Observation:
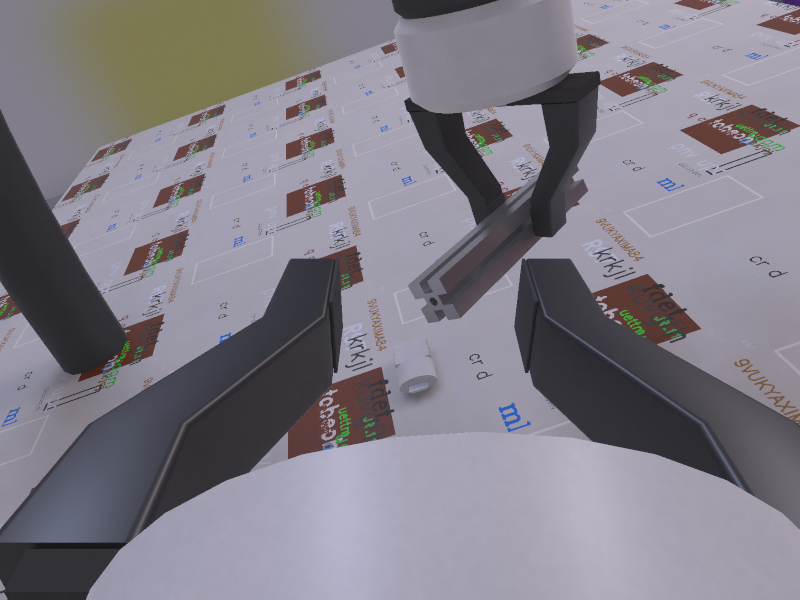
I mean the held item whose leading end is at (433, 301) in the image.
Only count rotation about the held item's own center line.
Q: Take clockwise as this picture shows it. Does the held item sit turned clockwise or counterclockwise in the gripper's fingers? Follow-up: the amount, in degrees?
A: counterclockwise, 18°

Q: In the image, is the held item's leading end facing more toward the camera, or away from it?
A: toward

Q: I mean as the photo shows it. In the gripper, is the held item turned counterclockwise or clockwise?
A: counterclockwise

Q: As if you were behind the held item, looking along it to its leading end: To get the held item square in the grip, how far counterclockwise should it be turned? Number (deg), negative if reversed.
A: 18
